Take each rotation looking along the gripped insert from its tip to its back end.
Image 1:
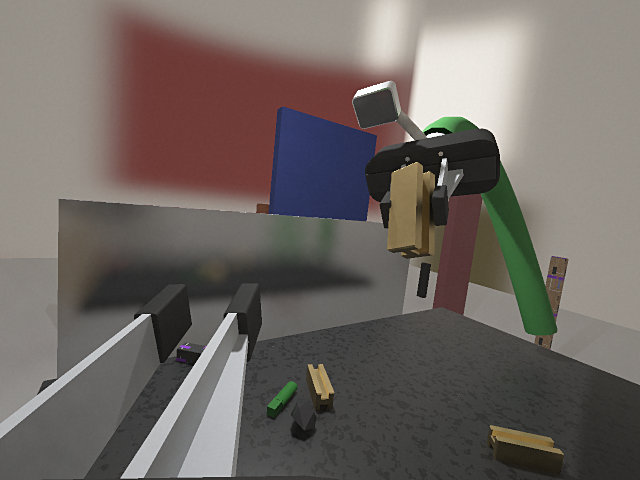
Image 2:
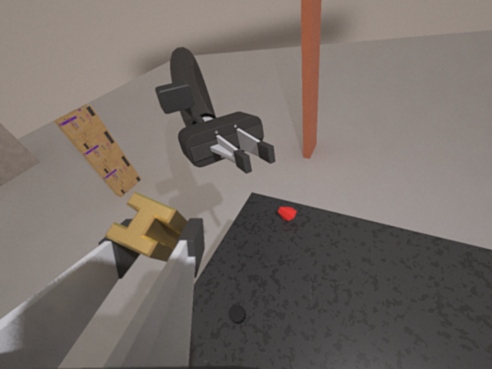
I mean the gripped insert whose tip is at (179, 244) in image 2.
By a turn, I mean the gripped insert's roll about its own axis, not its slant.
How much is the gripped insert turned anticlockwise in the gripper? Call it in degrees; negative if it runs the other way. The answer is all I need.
24
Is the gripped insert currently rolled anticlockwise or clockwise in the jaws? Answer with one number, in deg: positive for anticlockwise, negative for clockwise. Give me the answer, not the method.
24
